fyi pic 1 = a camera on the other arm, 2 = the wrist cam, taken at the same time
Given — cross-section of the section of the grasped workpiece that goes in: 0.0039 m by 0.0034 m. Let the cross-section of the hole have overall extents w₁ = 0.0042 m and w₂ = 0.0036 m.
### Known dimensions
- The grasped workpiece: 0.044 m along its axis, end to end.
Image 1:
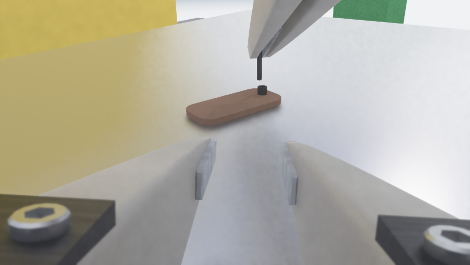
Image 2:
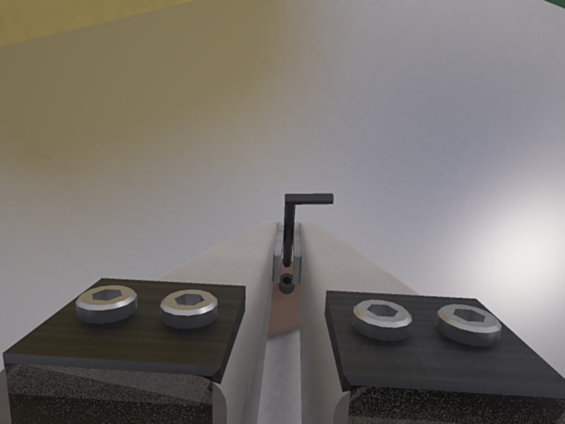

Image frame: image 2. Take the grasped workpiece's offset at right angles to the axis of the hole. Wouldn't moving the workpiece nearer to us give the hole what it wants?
Yes
